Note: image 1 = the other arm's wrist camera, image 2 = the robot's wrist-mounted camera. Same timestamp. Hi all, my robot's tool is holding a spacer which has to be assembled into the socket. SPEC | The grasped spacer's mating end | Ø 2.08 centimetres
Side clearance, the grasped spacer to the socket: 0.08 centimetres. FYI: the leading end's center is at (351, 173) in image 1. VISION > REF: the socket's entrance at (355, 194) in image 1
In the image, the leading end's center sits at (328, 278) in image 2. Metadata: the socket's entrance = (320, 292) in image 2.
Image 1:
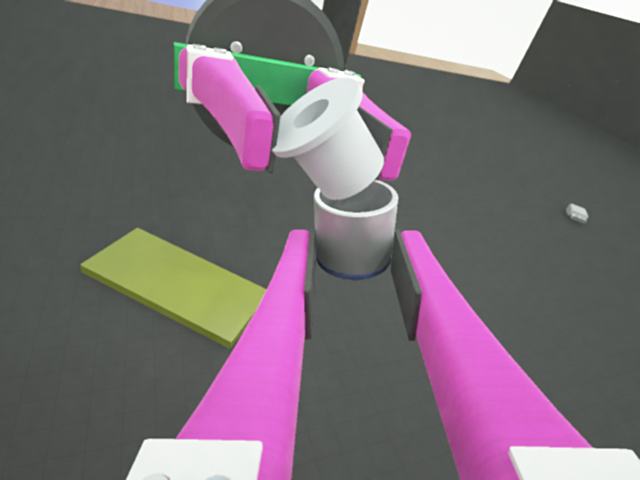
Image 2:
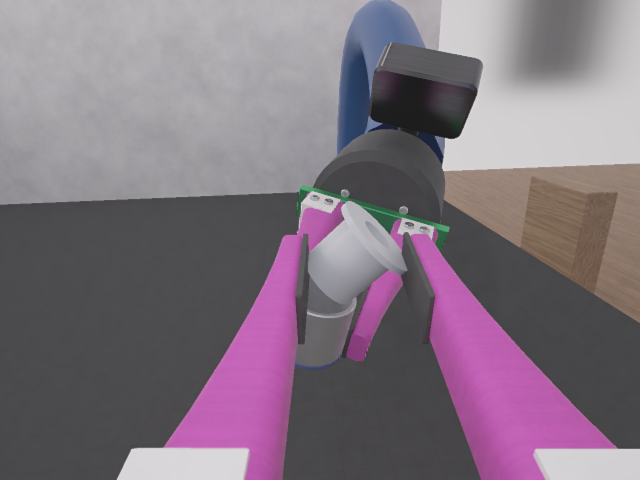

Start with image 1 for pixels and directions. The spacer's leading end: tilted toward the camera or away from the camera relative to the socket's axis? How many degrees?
13 degrees away
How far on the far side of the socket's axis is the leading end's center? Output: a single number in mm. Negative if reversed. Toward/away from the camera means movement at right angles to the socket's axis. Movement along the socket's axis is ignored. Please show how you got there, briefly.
Image 1: leading end at (351, 173), socket at (355, 194)
Image 2: leading end at (328, 278), socket at (320, 292)
Let g be the gap along the axis, d the offset away from image 1's camera, and s the offset to the right in image 1
s ≈ -1.5 mm
In image 1 it looks 6.2 mm out along the axis: 0.89 g + 0.46 d = 6.2
In image 2 it looks 5.1 mm out along the axis: 0.83 g - 0.55 d + 0.14 s = 5.1
Solving: g = 6.7 mm, d = 0.5 mm
=> +0.5
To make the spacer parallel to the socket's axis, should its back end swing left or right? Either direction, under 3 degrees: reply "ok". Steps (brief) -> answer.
Leading end at (351, 173)
20 mm back along its center line: (314, 119)
If it were straight, that would be at (353, 103)
The difference has a component of 37.6 px left
At about 3.77 px/mm, that's 37.6 / 3.77 = 10.0 mm
Its back end leans asin(10.0 / 20) = 30° that way, so its leading end points right
=> Right
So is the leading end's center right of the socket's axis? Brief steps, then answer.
Leading end at (351, 173), socket at (355, 194)
Gap along the axis ≈ 6.7 mm
Pushed straight in, it lands at (350, 193)
Its miss has a component of 4.8 px left
Scale that way ≈ 3.29 px/mm
Offset = 4.8 / 3.29 = 1.5 mm
=> No
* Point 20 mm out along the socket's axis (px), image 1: (357, 129)
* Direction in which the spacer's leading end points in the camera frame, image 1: [0.53, 0.60, 0.60]
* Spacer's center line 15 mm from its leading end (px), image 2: (361, 249)
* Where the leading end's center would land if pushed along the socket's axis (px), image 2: (323, 294)
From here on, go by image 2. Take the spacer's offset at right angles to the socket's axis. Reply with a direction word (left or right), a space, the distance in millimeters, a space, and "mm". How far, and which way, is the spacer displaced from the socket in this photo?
right 1.3 mm
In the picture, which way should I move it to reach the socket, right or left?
left
